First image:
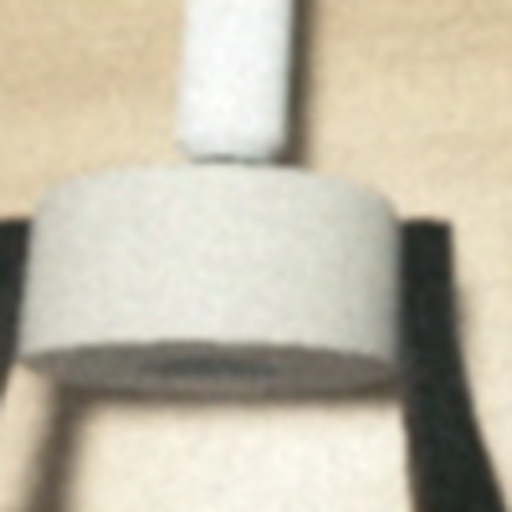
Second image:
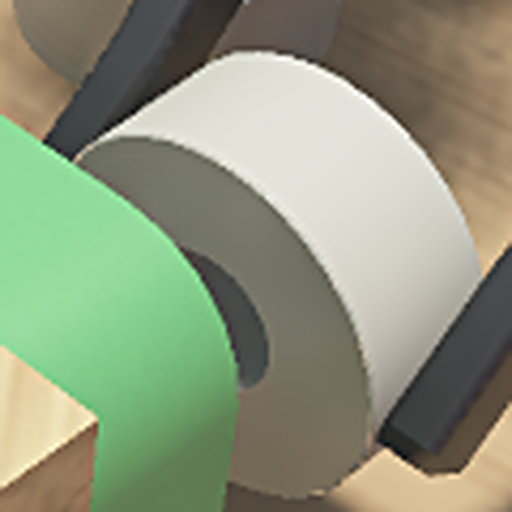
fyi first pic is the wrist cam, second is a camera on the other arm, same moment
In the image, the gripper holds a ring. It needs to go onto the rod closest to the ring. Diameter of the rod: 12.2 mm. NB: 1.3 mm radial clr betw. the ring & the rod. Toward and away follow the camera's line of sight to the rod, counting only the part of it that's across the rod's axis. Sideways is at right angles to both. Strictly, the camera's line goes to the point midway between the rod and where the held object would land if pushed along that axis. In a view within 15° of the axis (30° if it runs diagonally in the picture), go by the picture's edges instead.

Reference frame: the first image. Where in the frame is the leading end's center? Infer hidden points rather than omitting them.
(220, 209)
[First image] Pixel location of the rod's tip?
(228, 163)
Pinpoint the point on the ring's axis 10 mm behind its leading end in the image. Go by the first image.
(213, 308)
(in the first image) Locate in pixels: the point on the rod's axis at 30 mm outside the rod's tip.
(207, 461)
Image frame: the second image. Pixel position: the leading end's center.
(206, 319)
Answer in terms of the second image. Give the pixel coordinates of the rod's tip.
(157, 386)
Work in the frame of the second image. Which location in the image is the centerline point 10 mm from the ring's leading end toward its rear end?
(278, 266)
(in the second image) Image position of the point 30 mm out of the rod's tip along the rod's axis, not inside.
(371, 232)
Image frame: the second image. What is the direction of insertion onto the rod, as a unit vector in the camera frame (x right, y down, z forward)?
[-0.74, 0.48, -0.46]
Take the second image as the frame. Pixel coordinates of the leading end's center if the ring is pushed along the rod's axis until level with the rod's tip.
(161, 351)
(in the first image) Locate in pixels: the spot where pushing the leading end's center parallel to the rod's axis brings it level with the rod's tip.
(224, 153)
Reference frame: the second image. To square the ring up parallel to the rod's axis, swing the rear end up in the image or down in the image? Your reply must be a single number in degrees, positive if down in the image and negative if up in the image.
1
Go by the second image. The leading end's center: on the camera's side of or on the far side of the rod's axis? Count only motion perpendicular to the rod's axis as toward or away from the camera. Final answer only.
Camera's side
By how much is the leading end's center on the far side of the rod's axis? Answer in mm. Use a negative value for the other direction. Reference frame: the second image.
-3.8
